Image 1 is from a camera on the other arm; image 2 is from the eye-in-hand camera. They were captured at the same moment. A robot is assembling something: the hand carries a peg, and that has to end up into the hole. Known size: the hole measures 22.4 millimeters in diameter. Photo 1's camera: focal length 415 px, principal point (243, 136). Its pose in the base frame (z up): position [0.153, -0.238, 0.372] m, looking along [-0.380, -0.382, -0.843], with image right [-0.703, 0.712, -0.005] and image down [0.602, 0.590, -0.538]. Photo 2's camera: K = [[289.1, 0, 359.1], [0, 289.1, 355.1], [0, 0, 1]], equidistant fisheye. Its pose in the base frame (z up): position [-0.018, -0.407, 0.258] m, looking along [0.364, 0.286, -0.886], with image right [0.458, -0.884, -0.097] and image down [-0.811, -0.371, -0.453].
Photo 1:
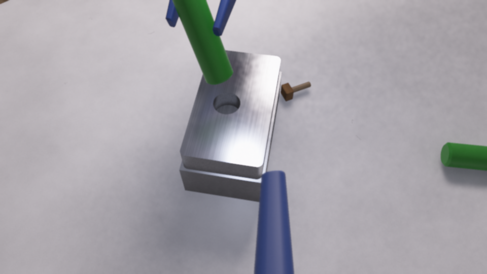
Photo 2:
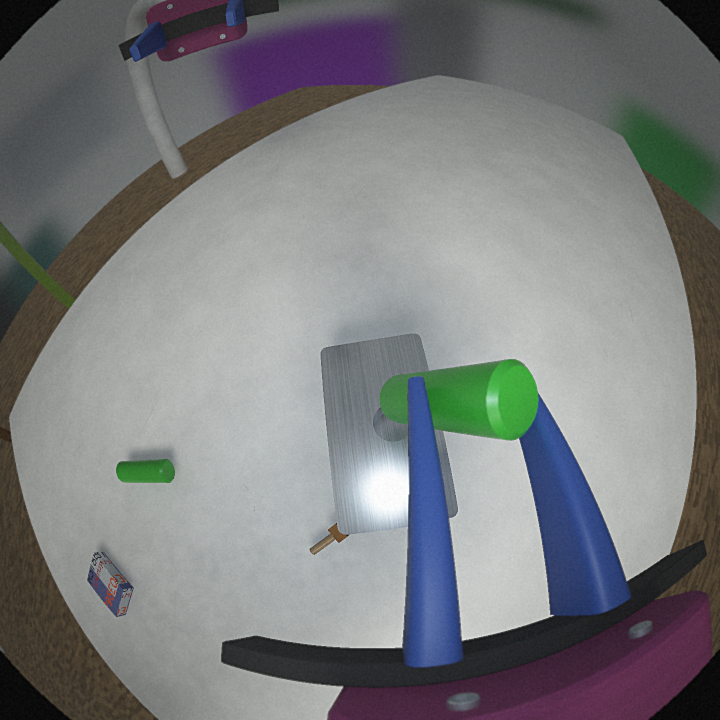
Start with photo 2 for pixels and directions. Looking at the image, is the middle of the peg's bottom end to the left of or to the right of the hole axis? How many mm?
Right, 3 mm
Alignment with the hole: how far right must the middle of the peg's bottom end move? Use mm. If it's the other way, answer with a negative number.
-3
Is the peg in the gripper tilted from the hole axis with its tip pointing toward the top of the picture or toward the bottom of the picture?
Up
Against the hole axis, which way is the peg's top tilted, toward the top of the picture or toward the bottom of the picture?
Down
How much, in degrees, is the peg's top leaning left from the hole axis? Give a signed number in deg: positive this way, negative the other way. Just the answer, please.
-26
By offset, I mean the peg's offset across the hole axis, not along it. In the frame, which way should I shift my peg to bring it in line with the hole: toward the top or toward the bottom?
bottom
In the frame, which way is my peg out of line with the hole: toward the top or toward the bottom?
top
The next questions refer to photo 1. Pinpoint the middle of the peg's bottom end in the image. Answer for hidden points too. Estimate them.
(220, 78)
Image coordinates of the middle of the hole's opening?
(226, 103)
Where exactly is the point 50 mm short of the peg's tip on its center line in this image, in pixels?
(195, 14)
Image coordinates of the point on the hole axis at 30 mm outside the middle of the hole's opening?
(225, 79)
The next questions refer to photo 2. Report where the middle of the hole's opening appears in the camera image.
(393, 421)
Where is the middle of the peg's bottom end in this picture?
(399, 398)
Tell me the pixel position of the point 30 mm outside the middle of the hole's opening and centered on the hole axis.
(393, 406)
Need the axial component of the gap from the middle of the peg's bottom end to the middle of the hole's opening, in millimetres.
32 mm
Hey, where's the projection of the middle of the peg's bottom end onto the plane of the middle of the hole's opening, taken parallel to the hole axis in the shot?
(397, 416)
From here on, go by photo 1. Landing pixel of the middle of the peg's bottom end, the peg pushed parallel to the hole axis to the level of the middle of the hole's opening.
(222, 105)
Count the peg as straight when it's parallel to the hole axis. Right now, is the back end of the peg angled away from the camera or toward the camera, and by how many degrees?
Away from the camera, 28 degrees
